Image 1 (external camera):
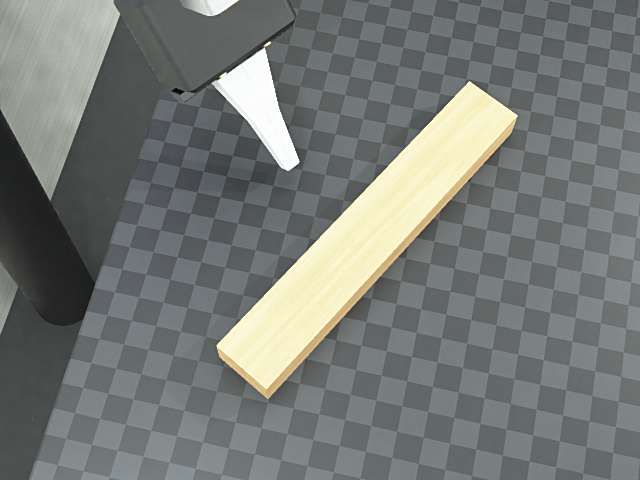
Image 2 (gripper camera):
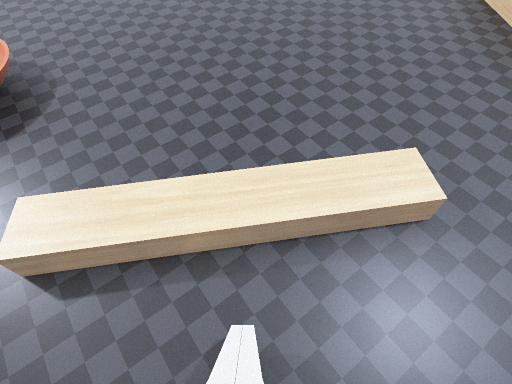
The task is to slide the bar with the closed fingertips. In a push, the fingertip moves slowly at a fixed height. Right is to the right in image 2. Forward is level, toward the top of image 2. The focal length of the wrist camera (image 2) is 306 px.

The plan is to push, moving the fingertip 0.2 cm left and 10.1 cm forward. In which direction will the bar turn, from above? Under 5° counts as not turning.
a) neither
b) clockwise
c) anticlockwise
c

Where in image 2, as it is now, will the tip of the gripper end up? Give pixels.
[243, 167]

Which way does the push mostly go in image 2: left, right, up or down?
up
